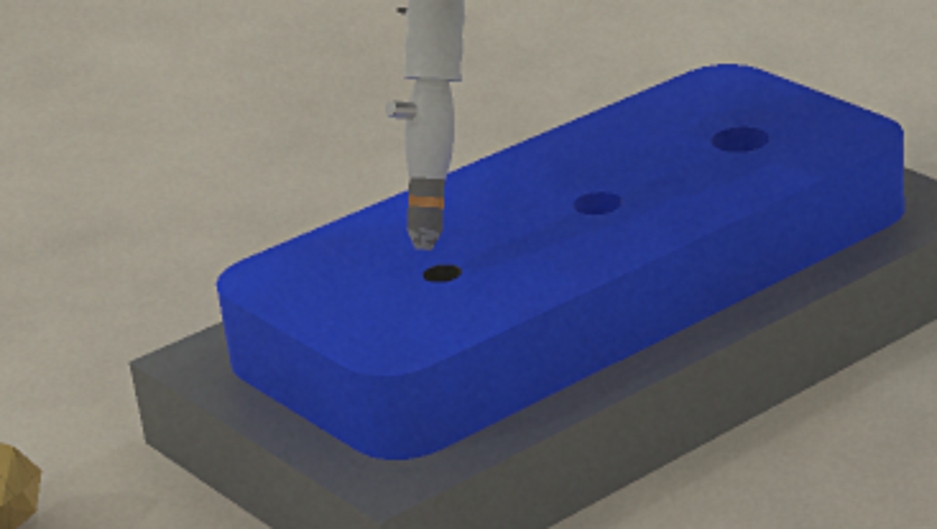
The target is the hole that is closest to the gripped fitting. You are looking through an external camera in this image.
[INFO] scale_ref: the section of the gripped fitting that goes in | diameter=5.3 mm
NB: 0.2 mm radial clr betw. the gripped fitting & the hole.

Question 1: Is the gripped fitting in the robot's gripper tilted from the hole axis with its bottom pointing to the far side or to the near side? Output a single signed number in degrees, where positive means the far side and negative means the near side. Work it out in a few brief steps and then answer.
If it were straight, the gripped fitting would be seen about 63° from end-on
It's seen about 89° from end-on
Its back end leans 89 - 63 = 26° to the far side, so its bottom points to the near side
=> -26

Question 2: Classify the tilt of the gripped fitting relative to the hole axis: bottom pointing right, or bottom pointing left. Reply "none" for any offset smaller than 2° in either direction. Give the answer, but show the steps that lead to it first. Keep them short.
Bottom at (423,249)
30 mm back along its center line: (434,47)
If it were straight, that would be at (399,63)
The difference has a component of 37.1 px right
At about 6.89 px/mm, that's 37.1 / 6.89 = 5.4 mm
Its back end leans asin(5.4 / 30) = 10° that way, so its bottom points left
=> Left
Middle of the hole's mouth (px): (442,273)
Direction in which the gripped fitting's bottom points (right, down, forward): [-0.06, 0.99, 0.08]
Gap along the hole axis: 4.8 mm
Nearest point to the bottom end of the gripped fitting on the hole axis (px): (438,245)
